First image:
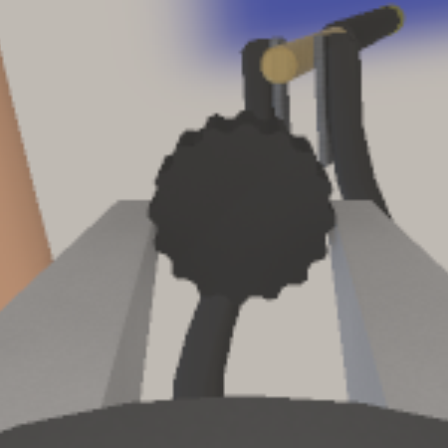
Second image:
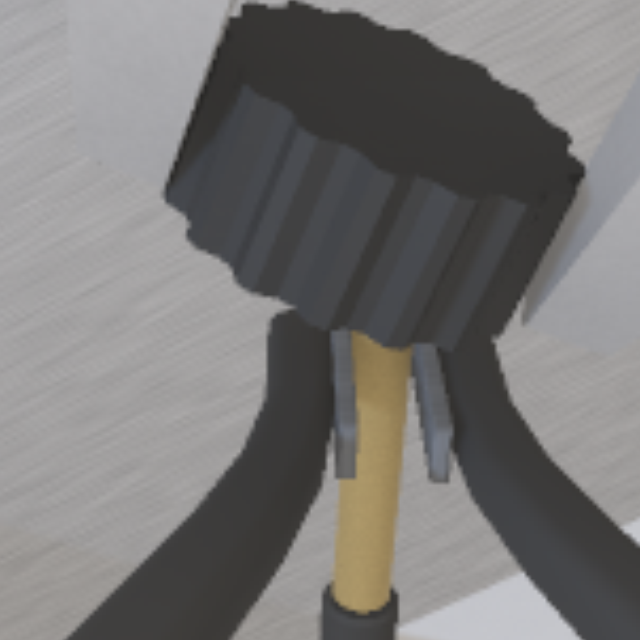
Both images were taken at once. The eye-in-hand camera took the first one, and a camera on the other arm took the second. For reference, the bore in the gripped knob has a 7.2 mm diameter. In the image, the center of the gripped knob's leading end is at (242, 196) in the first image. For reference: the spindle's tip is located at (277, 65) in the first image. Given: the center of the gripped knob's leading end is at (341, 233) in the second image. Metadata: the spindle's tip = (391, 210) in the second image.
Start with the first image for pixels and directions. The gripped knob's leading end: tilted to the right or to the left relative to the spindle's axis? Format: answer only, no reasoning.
left

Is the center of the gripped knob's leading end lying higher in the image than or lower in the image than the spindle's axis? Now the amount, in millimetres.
lower, 22.9 mm

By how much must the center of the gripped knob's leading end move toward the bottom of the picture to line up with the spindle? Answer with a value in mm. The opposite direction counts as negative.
-22.9
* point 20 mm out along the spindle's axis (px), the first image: (243, 79)
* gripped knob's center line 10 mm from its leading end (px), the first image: (242, 211)
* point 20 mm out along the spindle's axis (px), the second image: (405, 24)
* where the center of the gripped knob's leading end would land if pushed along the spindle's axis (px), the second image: (335, 324)
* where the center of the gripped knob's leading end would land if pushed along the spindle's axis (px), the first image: (257, 184)
